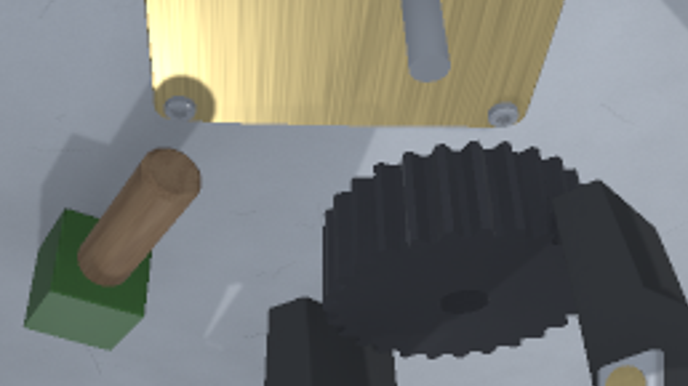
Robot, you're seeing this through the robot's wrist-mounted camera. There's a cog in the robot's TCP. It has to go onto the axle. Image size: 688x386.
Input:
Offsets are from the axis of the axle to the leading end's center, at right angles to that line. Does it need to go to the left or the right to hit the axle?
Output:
left

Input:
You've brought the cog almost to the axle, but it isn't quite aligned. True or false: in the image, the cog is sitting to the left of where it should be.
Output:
False

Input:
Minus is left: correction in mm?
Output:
-1.2 mm

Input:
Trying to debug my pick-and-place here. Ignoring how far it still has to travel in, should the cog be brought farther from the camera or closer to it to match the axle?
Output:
Closer
